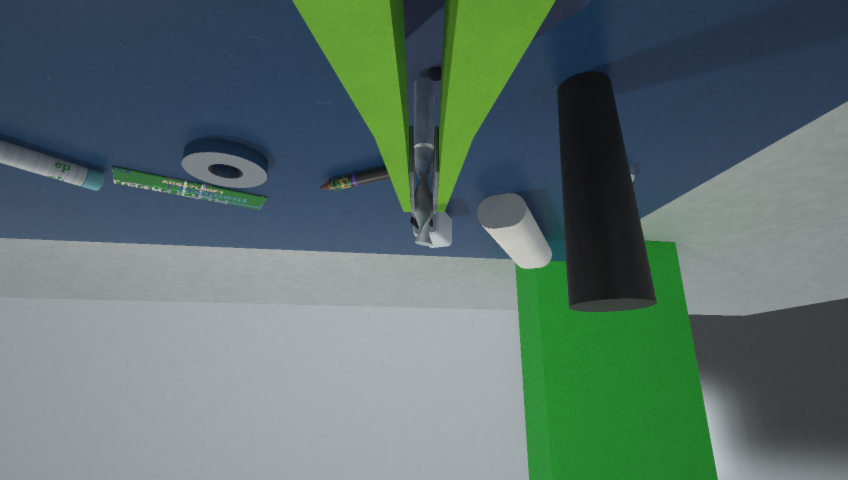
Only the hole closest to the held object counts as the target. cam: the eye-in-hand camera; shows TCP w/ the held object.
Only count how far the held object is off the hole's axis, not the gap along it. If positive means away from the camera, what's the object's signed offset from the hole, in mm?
+2.0 mm
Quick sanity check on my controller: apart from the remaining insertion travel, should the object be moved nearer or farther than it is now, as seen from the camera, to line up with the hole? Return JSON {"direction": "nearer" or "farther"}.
{"direction": "nearer"}
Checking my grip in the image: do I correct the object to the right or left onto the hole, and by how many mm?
Right, 5.3 mm
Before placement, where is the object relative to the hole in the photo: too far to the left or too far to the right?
It's too far to the left.
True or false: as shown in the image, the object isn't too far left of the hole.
False
